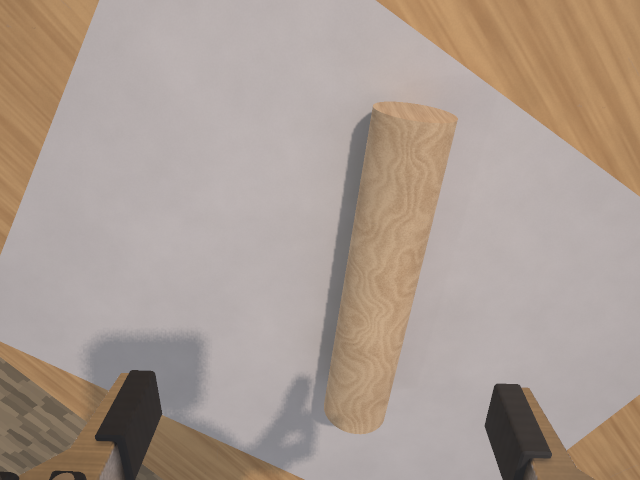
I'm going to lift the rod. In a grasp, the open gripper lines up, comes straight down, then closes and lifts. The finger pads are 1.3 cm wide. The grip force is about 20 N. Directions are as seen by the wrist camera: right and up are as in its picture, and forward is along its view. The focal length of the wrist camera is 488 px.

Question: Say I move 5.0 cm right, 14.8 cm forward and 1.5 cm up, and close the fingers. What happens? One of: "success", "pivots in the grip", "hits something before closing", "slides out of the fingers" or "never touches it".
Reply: success

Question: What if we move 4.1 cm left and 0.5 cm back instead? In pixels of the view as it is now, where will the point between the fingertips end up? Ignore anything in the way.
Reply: (163, 405)

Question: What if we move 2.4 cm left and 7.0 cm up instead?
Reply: (234, 135)

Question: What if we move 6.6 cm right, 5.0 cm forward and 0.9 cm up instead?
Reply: (501, 331)

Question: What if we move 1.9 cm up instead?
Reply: (323, 328)
